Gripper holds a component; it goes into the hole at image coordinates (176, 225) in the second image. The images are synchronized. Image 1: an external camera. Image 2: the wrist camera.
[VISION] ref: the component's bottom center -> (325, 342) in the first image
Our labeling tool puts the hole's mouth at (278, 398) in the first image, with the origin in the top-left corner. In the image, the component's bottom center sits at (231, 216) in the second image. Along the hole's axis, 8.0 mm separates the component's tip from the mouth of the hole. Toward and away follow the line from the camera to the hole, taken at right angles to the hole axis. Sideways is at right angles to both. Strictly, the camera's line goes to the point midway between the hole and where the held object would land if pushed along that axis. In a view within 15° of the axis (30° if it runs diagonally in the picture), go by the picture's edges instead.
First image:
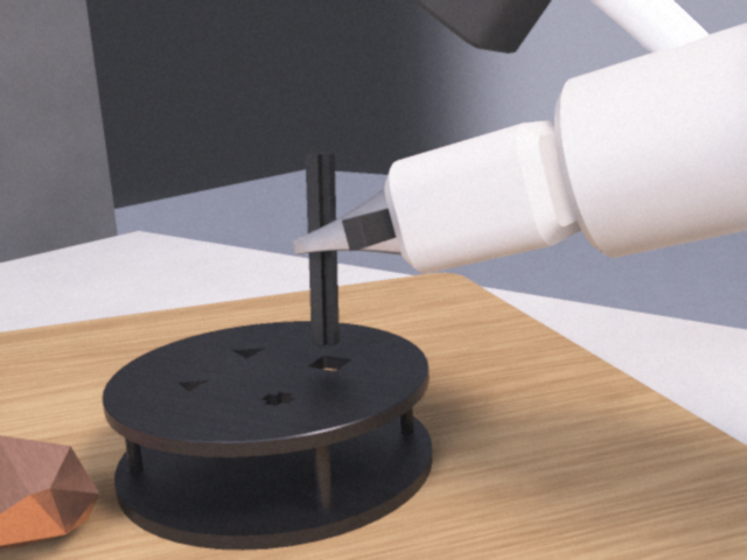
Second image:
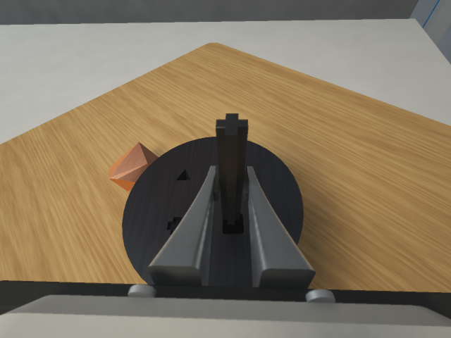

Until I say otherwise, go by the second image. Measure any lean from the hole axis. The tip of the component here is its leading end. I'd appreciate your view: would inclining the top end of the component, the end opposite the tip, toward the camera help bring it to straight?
No
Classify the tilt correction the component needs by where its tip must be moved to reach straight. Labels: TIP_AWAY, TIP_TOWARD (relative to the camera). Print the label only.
TIP_TOWARD
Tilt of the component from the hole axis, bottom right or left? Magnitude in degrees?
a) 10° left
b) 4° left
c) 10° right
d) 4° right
b
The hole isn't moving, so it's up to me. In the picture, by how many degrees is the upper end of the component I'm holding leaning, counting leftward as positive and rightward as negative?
-4°
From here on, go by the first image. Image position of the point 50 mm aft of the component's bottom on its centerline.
(321, 207)
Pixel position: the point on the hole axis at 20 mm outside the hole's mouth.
(273, 342)
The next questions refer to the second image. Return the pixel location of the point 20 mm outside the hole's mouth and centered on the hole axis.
(165, 210)
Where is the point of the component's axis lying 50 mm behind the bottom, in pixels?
(231, 162)
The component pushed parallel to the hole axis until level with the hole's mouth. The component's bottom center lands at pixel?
(231, 222)
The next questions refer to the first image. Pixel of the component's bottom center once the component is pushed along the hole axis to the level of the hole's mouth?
(327, 363)
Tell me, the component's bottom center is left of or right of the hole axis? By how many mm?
Right, 17.9 mm
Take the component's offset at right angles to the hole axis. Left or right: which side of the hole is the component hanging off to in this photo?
right
